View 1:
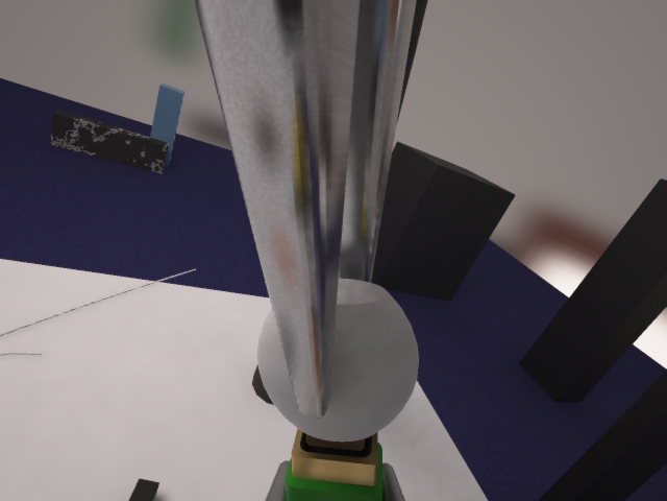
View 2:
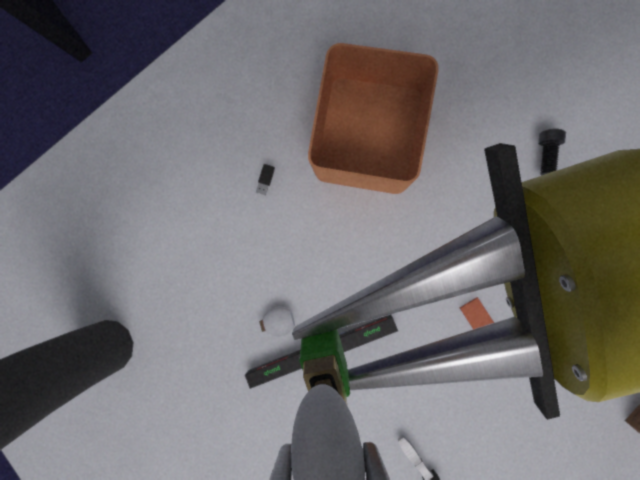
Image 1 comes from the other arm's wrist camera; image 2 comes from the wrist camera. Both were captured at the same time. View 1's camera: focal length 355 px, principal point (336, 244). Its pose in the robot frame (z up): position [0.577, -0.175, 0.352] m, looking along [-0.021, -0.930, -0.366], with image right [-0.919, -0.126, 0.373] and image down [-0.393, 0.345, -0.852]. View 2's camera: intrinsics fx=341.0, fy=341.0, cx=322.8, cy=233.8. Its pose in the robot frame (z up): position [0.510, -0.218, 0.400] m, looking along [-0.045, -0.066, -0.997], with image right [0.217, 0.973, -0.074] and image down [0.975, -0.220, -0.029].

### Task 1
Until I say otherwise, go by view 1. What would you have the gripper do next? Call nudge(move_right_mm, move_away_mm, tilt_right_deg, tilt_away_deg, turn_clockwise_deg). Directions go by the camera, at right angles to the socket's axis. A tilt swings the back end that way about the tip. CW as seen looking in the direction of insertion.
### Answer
nudge(0.1, 0.4, 0, 0, 0)
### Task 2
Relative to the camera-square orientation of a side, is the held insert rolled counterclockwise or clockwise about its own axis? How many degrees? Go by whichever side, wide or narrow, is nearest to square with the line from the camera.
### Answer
Clockwise, 6°
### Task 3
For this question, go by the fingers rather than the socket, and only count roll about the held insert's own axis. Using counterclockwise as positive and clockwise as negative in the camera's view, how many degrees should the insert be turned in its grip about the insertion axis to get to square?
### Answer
-13°
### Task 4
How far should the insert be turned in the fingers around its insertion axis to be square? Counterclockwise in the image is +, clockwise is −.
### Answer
-13°
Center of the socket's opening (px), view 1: (336, 438)
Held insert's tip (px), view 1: (336, 438)
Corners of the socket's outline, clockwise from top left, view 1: (307, 423), (369, 429), (368, 455), (301, 448)
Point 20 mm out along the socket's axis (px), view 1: (337, 368)
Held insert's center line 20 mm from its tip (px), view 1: (336, 367)
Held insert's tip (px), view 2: (327, 394)
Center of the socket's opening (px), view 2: (325, 393)
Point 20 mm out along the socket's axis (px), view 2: (327, 448)
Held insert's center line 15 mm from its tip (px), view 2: (328, 434)
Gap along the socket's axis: 0.5 mm
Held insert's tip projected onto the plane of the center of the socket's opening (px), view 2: (327, 393)
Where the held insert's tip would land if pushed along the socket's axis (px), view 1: (336, 440)
